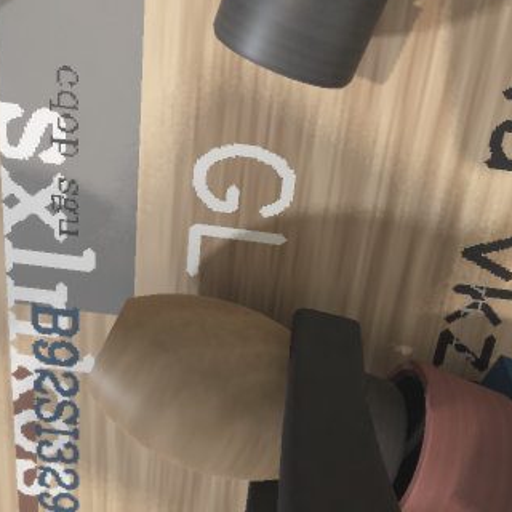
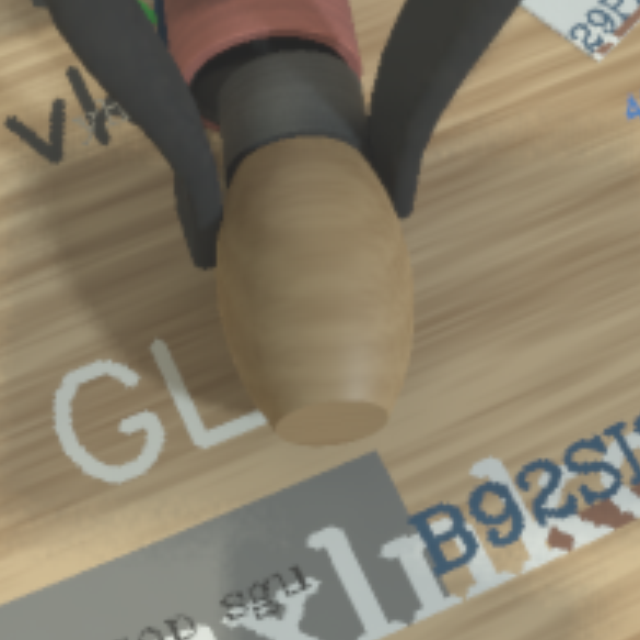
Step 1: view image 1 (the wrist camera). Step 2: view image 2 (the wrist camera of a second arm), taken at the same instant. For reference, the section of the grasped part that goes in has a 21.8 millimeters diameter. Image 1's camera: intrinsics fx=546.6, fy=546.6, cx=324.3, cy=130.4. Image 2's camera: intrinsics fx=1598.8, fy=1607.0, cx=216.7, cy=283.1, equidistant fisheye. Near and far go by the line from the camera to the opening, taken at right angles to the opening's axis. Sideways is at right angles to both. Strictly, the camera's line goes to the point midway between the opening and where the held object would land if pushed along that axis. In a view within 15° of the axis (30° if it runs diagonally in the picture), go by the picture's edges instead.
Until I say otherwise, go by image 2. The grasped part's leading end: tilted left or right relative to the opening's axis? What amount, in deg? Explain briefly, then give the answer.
Leading end at x=289, y=91
50 mm back along its center line: x=329, y=399
If it were straight, that would be at x=338, y=399
The difference has a component of 9.1 px left
At about 7.45 px/mm, that's 9.1 / 7.45 = 1.2 mm
Its back end leans asin(1.2 / 50) = 1° that way, so its leading end points right
Answer: right, 1°
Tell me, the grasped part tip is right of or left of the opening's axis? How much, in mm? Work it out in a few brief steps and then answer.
Leading end at x=289, y=91, opening at x=269, y=85
Gap along the axis ≈ 1.4 mm
Pushed straight in, it lands at x=287, y=83
Its miss has a component of 18.6 px right
Scale that way ≈ 6.69 px/mm
Offset = 18.6 / 6.69 = 2.8 mm
Answer: right, 2.8 mm
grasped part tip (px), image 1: x=378, y=444
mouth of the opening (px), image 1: x=392, y=436
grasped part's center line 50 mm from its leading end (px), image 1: x=126, y=347
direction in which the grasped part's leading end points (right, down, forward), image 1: [0.89, 0.42, 0.16]
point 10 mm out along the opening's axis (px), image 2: x=278, y=141
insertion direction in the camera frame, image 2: [-0.11, -0.88, 0.46]
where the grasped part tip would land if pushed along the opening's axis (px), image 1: x=385, y=446
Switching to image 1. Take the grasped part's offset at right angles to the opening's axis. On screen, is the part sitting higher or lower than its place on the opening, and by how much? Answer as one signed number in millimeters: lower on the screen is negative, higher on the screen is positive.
-2.0 mm
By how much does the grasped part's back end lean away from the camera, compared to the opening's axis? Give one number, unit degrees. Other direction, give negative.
-1
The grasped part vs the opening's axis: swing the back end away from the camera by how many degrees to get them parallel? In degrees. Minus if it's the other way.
+1
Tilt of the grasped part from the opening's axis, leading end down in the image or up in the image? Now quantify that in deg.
down, 1°
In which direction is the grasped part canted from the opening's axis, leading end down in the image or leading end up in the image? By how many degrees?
down, 1°
